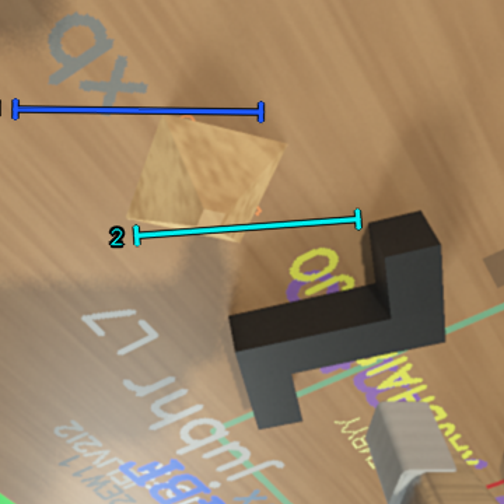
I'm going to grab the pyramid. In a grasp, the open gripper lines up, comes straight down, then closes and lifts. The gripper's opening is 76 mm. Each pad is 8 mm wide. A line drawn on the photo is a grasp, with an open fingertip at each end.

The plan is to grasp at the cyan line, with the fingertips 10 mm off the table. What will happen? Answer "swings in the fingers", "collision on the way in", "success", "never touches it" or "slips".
slips
